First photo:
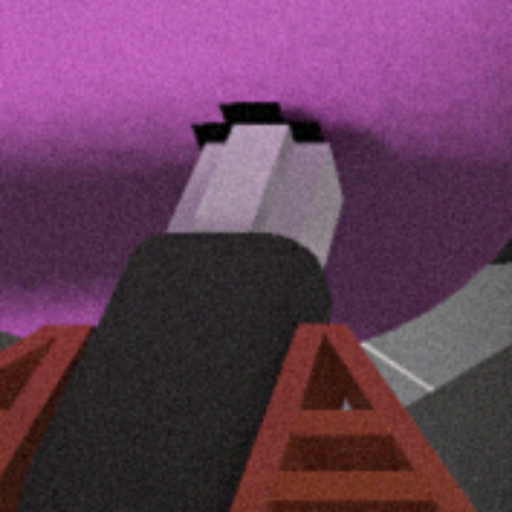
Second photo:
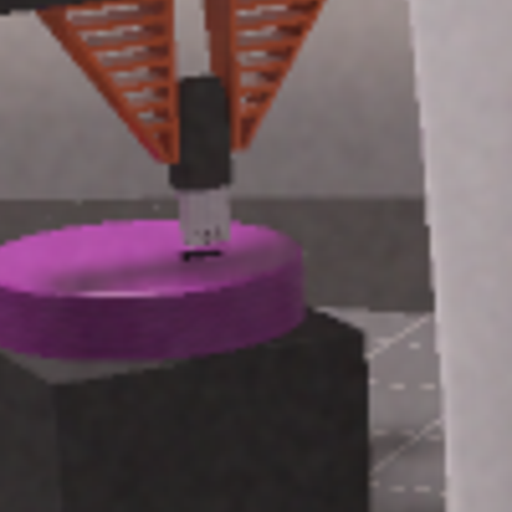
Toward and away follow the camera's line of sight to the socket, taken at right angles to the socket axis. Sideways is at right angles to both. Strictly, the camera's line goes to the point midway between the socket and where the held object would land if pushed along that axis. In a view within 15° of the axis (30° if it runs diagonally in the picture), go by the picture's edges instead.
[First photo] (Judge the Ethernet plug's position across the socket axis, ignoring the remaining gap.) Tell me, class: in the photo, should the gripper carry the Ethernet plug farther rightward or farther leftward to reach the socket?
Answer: It should carry it farther leftward.
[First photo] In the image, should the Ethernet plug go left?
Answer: Yes
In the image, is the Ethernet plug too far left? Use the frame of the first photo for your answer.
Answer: No
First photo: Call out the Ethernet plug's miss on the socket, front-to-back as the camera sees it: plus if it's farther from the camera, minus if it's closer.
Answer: -1.0 mm
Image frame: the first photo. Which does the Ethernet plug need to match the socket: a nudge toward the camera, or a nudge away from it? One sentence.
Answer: It needs a nudge away from the camera.
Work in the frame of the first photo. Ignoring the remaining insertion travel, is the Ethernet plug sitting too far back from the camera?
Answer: No.
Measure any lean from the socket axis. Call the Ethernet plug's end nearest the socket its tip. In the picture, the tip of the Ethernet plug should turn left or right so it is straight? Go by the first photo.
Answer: left
